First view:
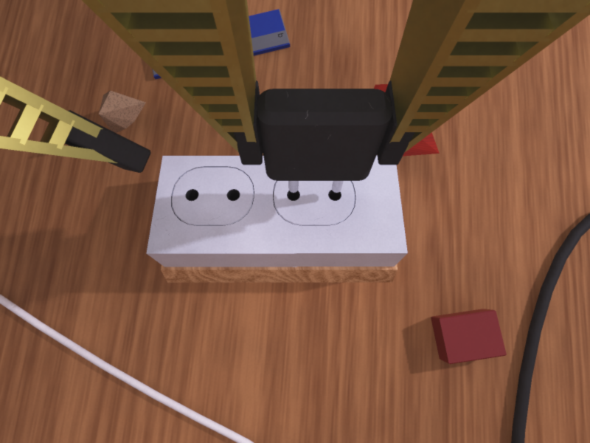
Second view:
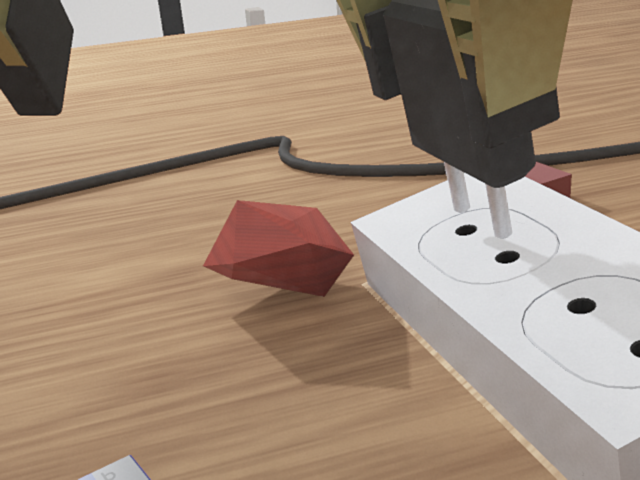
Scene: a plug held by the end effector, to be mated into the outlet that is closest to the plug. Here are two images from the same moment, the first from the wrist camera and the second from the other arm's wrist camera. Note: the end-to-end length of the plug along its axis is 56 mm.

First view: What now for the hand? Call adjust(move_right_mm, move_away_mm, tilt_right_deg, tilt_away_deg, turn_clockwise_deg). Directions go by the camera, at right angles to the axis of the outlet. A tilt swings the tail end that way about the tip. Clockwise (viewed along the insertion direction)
adjust(0.0, 0.1, 0, 0, 0)
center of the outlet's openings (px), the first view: [314, 194]
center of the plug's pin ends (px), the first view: [314, 188]
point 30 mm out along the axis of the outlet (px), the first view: [318, 159]
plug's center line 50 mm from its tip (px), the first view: [323, 113]
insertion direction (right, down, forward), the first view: [0.00, 0.38, 0.93]
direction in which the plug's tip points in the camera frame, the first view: [0.00, 0.38, 0.93]
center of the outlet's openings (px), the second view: [485, 243]
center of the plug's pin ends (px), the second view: [482, 221]
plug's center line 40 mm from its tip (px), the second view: [454, 70]
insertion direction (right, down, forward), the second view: [0.26, 0.85, 0.46]
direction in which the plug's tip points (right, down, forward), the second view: [0.26, 0.85, 0.46]
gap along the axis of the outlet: 6.2 mm
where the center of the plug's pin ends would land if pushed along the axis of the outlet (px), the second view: [485, 242]
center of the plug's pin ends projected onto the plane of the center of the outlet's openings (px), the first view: [314, 195]
